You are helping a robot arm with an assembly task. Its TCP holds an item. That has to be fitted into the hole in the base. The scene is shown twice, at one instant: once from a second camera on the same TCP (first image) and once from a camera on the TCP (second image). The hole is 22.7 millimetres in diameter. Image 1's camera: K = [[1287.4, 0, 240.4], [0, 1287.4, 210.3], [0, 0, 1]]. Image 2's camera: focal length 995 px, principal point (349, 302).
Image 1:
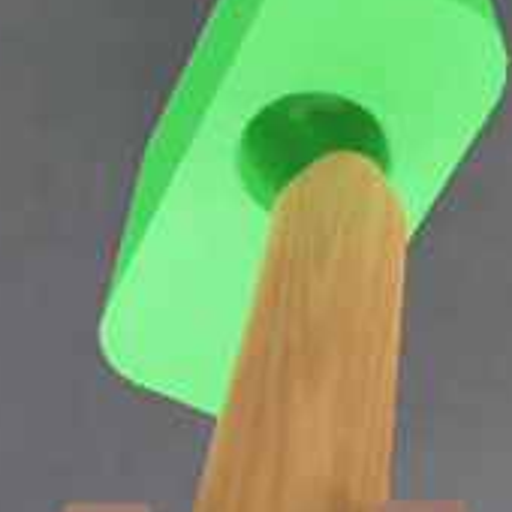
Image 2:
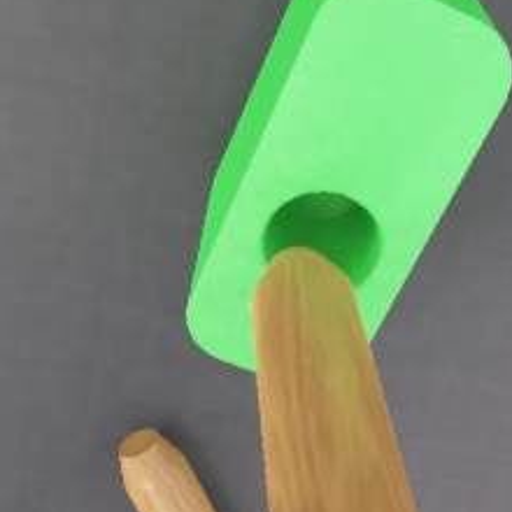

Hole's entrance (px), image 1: (313, 163)
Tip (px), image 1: (345, 187)
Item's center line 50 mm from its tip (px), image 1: (308, 408)
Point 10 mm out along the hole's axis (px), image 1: (312, 196)
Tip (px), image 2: (297, 275)
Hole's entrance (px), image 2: (322, 247)
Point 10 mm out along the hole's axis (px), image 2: (322, 272)
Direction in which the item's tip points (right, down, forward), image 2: [-0.13, -0.50, 0.86]
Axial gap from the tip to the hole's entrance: 0.90 cm
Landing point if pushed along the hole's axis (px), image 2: (298, 252)
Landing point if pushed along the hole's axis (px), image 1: (344, 157)

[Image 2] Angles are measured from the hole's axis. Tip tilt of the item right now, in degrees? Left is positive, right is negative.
+5°

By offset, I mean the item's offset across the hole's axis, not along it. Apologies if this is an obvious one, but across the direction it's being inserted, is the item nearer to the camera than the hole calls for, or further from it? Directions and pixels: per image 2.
further

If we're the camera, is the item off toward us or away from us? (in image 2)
away from us
